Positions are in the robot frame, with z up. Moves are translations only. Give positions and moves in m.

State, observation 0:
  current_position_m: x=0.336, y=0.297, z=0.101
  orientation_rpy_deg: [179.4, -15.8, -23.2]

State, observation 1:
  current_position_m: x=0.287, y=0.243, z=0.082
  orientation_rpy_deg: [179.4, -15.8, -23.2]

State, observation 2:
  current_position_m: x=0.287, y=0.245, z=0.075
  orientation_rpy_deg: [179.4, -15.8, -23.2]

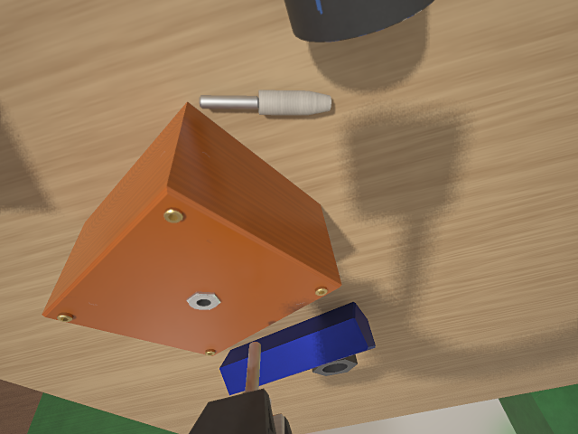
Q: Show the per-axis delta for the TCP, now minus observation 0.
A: x=-0.049, y=-0.052, z=-0.026

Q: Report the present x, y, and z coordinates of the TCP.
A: x=0.287, y=0.245, z=0.075

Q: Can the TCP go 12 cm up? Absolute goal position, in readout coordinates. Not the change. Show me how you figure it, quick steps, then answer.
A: Now at x=0.287, y=0.245, z=0.075
Move by x=0.000, y=0.000, z=0.120
x: 0.287 + 0.000 = 0.287
y: 0.245 + 0.000 = 0.245
z: 0.075 + 0.120 = 0.195
Answer: x=0.287, y=0.245, z=0.195

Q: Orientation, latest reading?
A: [179.4, -15.8, -23.2]
